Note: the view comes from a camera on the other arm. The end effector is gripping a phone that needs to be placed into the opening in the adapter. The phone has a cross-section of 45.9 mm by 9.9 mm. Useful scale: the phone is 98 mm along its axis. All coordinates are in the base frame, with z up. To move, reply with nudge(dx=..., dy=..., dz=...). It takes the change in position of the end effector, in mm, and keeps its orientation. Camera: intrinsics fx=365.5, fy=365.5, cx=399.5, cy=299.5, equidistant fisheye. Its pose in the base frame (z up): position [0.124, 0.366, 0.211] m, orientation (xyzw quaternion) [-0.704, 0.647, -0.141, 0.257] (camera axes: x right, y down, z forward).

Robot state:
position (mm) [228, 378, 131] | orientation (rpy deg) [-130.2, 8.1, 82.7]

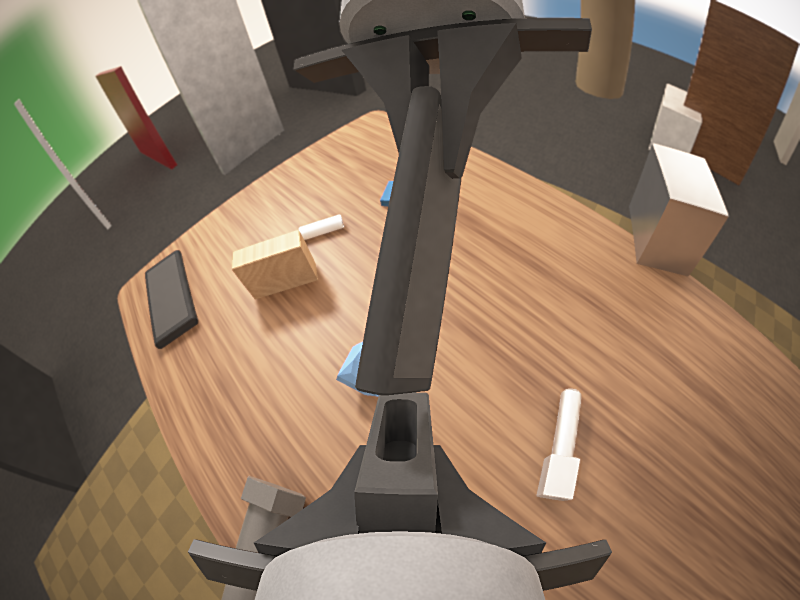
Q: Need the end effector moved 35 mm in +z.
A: nudge(dx=0, dy=0, dz=35)
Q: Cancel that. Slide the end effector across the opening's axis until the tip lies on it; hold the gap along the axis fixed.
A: nudge(dx=6, dy=1, dz=-7)
